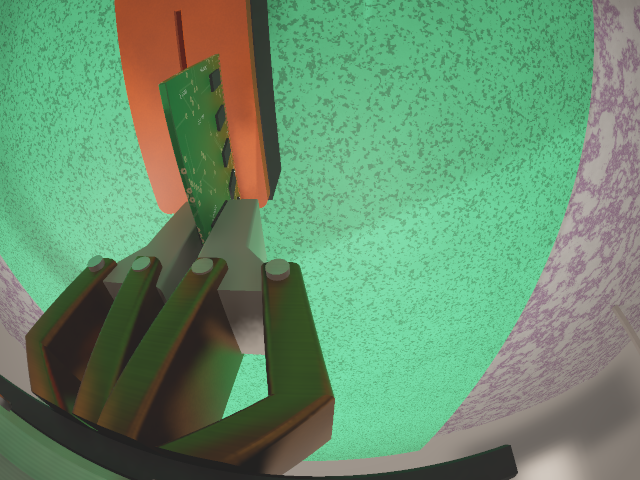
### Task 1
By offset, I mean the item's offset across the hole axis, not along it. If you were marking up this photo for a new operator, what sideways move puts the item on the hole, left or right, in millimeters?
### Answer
Left, 20.9 mm
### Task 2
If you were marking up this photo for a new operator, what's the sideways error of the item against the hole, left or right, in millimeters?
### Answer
Right, 20.9 mm
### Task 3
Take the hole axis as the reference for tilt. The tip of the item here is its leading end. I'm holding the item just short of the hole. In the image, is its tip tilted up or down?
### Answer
Up
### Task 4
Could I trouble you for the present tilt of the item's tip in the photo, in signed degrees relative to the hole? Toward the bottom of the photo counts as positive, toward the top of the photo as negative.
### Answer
-5.2°
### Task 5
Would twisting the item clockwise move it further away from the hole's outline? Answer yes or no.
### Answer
Yes
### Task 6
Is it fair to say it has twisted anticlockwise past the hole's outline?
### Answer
No
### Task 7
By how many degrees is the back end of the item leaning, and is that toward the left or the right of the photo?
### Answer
9.7°, toward the right.
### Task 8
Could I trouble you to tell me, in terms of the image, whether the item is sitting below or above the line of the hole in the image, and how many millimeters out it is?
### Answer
Below, 24.3 mm
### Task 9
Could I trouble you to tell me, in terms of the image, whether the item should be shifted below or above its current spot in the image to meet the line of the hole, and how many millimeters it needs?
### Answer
Above, 24.3 mm
